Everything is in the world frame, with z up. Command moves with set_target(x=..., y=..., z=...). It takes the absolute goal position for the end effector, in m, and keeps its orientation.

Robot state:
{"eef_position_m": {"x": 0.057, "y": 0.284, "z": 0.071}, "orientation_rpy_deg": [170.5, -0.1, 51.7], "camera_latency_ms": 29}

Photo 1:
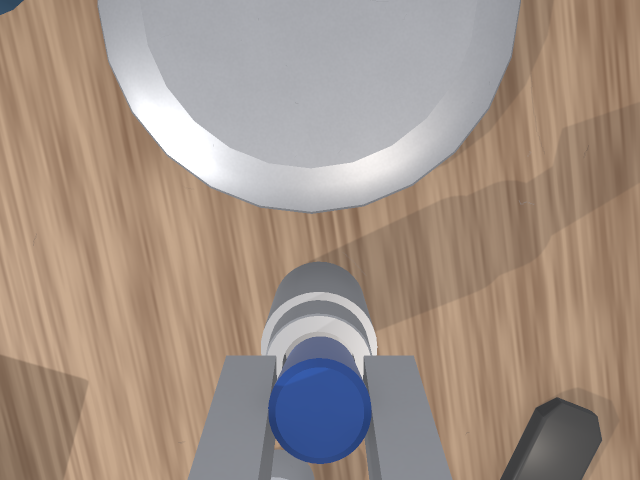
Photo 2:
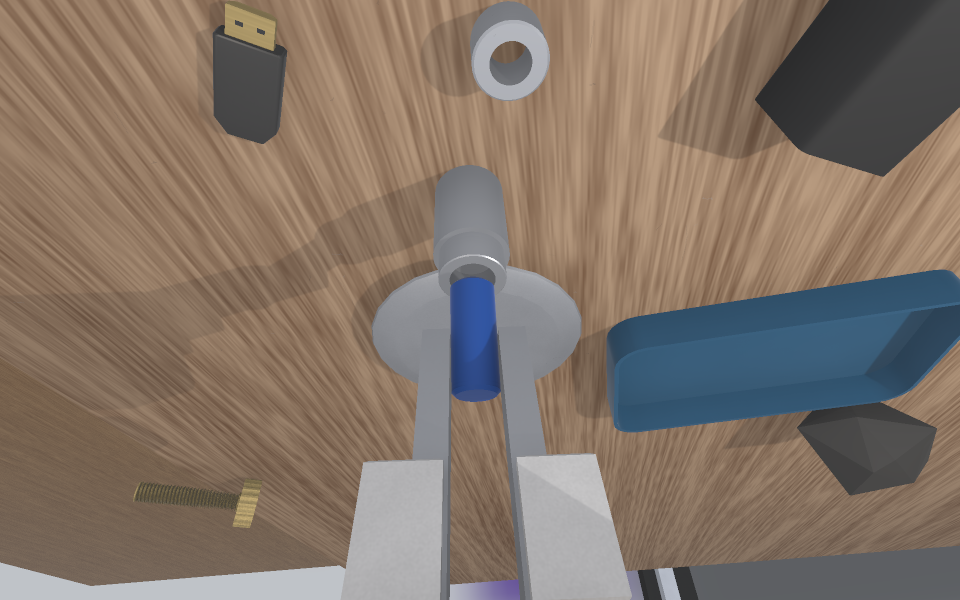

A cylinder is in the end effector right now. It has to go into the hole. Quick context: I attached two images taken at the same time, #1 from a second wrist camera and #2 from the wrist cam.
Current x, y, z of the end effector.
{"x": 0.057, "y": 0.284, "z": 0.071}

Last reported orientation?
[170.5, -0.1, 51.7]

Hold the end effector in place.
set_target(x=0.057, y=0.284, z=0.071)
